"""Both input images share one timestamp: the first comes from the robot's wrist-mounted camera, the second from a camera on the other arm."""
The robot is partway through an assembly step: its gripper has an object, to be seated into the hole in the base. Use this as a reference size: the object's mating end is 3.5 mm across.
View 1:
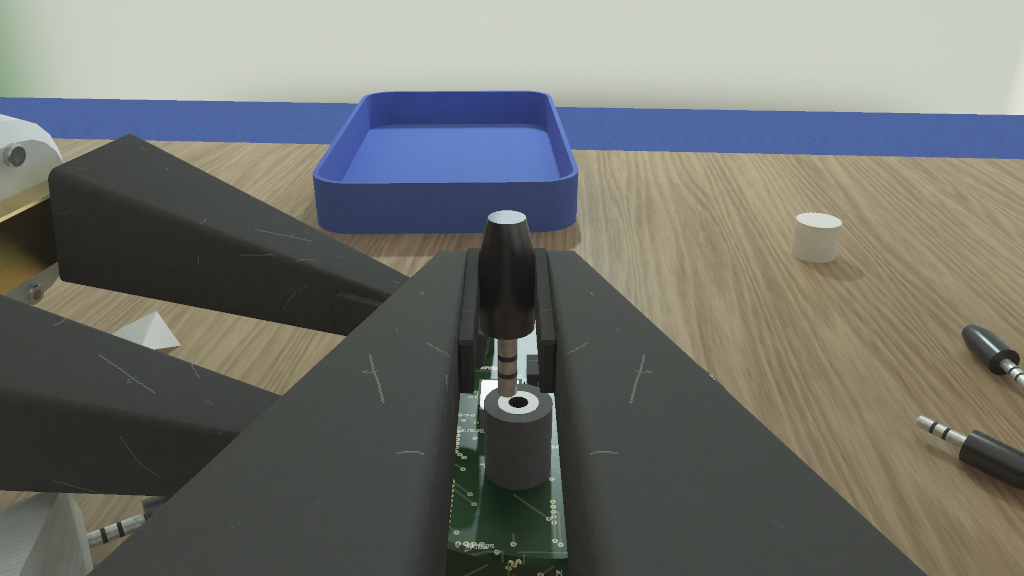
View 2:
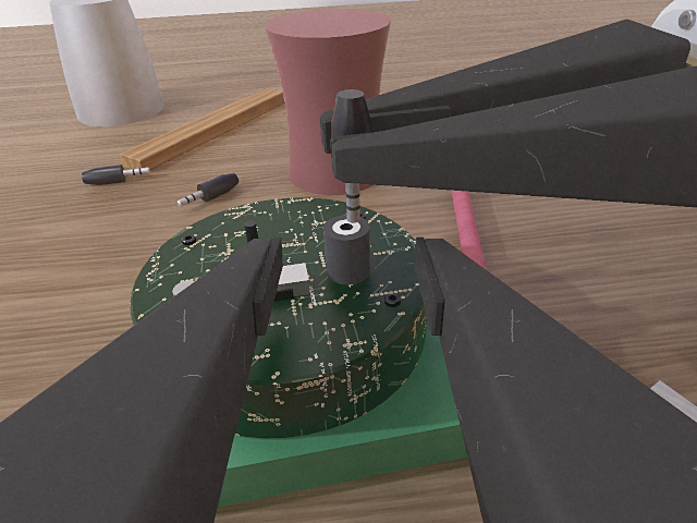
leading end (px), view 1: (507, 394)
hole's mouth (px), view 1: (518, 402)
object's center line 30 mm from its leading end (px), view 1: (506, 240)
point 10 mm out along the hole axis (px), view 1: (518, 355)
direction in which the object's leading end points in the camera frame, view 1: [0.00, 0.90, 0.44]
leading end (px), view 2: (353, 221)
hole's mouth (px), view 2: (346, 227)
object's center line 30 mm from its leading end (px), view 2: (350, 111)
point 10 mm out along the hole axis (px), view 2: (345, 194)
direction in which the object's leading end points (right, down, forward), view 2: [0.03, 0.80, 0.59]
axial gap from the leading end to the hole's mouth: 2.9 mm
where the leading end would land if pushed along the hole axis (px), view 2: (353, 230)
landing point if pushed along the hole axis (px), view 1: (507, 407)

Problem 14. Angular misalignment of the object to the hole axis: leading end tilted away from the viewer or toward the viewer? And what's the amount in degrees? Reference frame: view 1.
away, 1°

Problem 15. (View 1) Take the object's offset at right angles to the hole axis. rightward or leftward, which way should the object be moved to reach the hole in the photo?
rightward

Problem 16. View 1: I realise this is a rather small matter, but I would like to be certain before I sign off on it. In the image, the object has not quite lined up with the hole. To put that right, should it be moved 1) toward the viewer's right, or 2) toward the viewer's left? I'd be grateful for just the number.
1

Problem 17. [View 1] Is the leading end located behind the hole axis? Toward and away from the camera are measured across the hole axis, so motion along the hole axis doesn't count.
no

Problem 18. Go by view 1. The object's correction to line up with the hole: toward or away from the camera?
Away
